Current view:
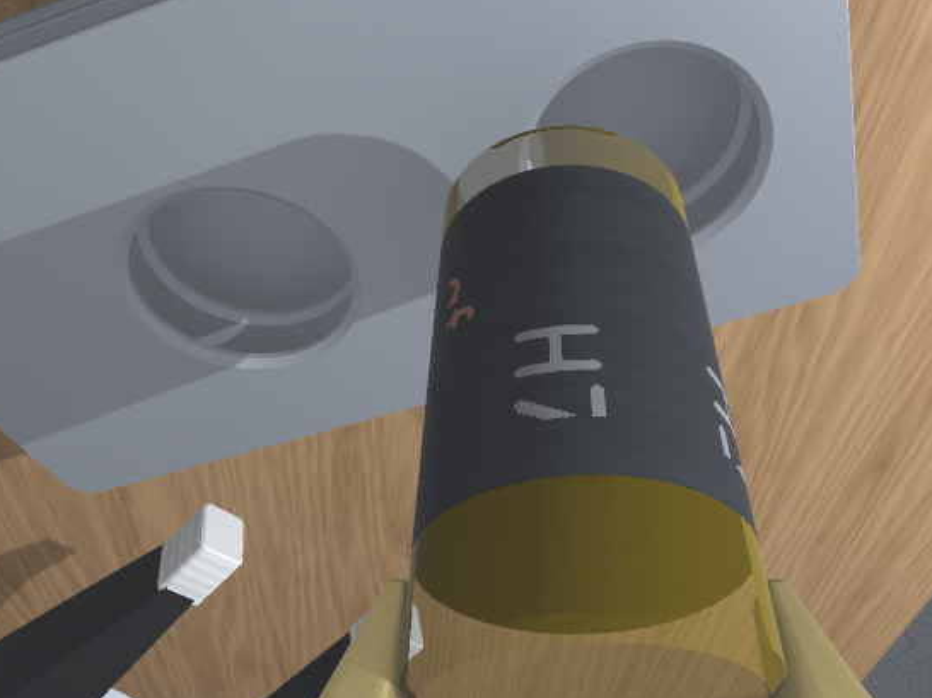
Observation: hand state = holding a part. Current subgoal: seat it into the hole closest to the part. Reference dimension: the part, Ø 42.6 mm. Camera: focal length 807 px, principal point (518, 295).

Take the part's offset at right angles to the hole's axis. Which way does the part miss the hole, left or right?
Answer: left
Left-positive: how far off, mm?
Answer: 17.8 mm
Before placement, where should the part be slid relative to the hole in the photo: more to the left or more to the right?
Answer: It should be slid more to the right.
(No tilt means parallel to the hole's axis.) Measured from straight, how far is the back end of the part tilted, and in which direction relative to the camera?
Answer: 4°, away from the camera
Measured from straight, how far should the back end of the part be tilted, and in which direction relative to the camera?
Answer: 4°, toward the camera
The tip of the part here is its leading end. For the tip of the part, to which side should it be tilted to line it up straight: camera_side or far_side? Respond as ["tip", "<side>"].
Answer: ["tip", "far_side"]
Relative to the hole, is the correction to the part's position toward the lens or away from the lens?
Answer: Away from the lens
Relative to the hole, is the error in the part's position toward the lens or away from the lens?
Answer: Toward the lens
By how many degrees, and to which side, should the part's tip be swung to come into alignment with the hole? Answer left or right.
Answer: 5 degrees, left
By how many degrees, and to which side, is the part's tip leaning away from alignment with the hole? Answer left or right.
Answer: 5 degrees, right
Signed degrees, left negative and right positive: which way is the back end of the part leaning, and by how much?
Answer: -5°
